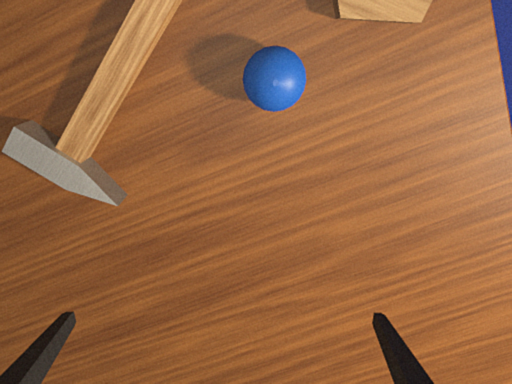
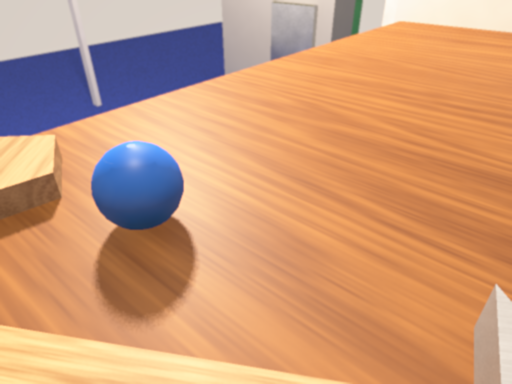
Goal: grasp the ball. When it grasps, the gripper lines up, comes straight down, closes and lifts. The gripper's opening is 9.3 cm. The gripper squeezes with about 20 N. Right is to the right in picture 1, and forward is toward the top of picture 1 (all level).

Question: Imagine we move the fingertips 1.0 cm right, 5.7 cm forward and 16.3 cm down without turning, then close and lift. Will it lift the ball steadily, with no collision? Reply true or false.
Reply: true

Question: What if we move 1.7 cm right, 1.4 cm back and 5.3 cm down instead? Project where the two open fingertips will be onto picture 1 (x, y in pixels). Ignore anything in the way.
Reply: (171, 259) and (373, 259)

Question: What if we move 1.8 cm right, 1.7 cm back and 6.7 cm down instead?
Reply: (180, 250) and (366, 250)

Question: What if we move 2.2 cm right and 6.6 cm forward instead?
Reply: (114, 101) and (498, 102)

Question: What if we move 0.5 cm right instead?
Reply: (89, 316) and (387, 317)
